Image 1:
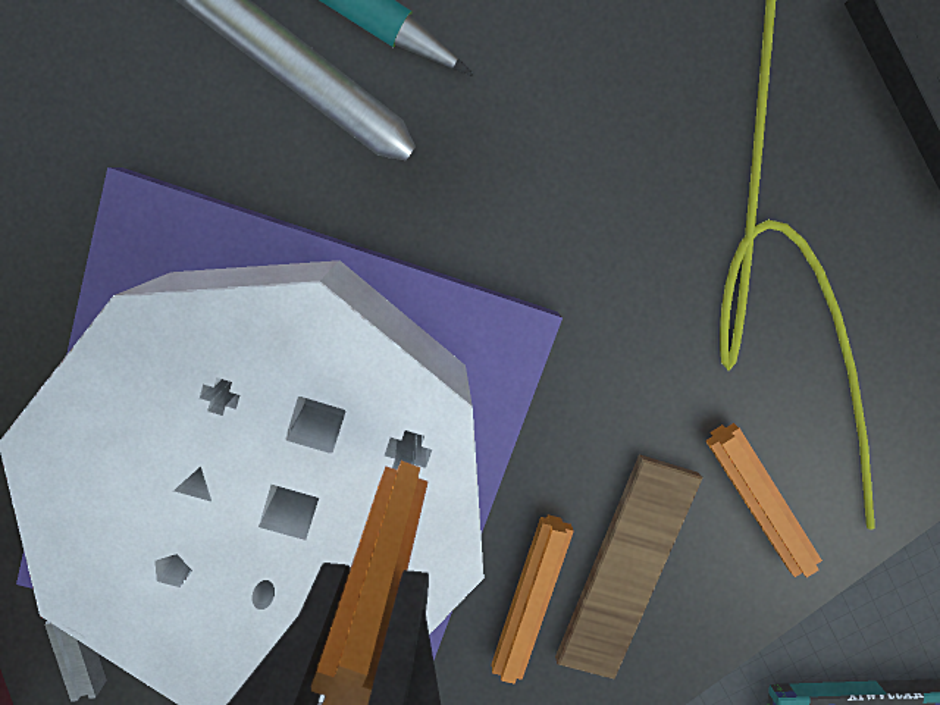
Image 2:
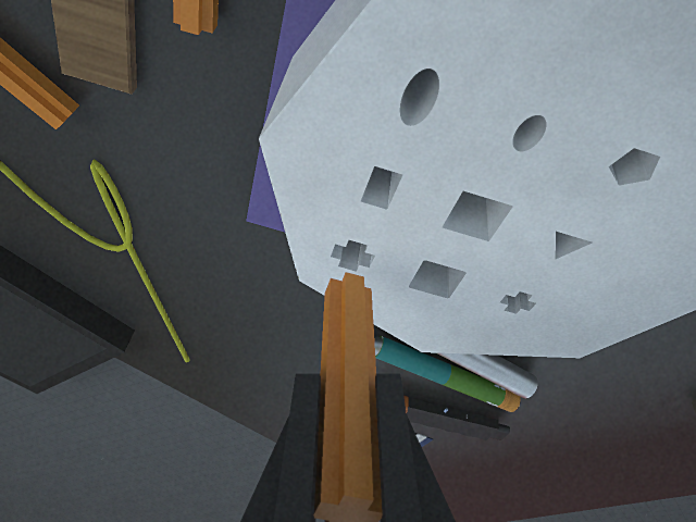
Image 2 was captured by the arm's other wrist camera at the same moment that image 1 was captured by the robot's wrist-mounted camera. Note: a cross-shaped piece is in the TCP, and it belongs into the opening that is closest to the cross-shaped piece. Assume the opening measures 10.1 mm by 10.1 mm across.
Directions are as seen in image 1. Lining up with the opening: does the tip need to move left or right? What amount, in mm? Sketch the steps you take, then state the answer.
Tip at x=403, y=481, opening at x=408, y=452
Gap along the axis ≈ 12.2 mm
Pushed straight in, it lands at x=405, y=459
Its miss has a component of 1.7 px left
Scale that way ≈ 4.37 px/mm
Offset = 1.7 / 4.37 = 0.4 mm
Answer: right, 0.4 mm
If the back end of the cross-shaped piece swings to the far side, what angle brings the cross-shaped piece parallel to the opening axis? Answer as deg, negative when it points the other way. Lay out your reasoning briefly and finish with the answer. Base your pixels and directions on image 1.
If it were straight, the cross-shaped piece would be seen about 24° from end-on
It's seen about 37° from end-on
Its back end leans 37 - 24 = 13° to the far side, so its tip points to the near side
Answer: -13
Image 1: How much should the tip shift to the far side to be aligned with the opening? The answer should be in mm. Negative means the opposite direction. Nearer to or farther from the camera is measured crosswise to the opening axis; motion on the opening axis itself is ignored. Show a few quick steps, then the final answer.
Image 1: tip at x=403, y=481, opening at x=408, y=452
Image 2: tip at x=348, y=290, opening at x=352, y=256
Let g be the gap along the axis, d the offset away from image 1's camera, and s the offset to the right in image 1
s ≈ -0.4 mm
In image 1 it looks 6.1 mm out along the axis: 0.38 g + 0.93 d = 6.1
In image 2 it looks 7.9 mm out along the axis: 0.73 g - 0.68 d + 0.05 s = 7.9
Solving: g = 12.3 mm, d = 1.5 mm
Answer: -1.5
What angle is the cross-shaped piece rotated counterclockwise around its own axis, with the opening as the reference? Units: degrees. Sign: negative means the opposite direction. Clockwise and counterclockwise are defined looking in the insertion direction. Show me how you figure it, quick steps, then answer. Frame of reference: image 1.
Across its tip, its midline runs from x=382, y=473 to x=425, y=489
Matched to the opening, that would run from x=382, y=474 to x=425, y=488
So it's rolled about 2° clockwise
Answer: -2
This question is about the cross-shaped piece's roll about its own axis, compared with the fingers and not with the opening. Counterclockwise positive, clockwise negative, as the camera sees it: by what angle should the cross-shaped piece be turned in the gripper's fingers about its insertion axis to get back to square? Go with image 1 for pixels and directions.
18°
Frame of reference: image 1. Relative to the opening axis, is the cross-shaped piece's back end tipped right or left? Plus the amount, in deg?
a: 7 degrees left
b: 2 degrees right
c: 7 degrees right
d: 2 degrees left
a
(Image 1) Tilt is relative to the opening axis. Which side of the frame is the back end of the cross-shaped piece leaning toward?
Left
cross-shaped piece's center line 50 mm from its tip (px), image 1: x=348, y=675
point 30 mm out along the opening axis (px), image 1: x=403, y=512
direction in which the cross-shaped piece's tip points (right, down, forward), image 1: [0.09, -0.43, 0.90]
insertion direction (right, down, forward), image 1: [-0.05, -0.25, 0.97]
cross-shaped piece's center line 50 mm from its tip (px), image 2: x=348, y=497
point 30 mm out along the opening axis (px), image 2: x=335, y=361
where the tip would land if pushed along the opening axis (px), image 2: x=354, y=251
